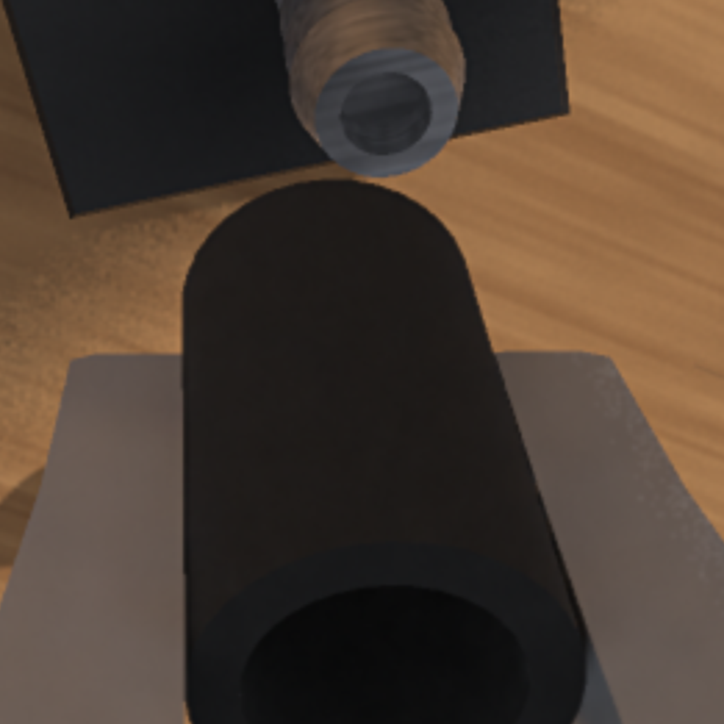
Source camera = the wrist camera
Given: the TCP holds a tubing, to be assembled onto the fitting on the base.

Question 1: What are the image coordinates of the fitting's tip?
[386, 114]

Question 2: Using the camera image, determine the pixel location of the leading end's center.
[324, 303]

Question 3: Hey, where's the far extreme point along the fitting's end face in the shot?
[397, 175]

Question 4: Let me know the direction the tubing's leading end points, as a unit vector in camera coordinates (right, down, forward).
[0.03, -0.56, 0.83]

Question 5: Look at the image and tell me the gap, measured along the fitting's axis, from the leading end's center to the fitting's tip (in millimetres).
17.3 mm

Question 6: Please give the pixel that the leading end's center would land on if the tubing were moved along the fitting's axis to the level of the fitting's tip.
[306, 182]

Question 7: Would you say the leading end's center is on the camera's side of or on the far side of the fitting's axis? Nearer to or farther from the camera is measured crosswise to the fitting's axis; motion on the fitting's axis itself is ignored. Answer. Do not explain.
Far side

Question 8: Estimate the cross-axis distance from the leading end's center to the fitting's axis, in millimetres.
8.1 mm

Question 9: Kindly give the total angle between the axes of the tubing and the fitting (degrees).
0.0°
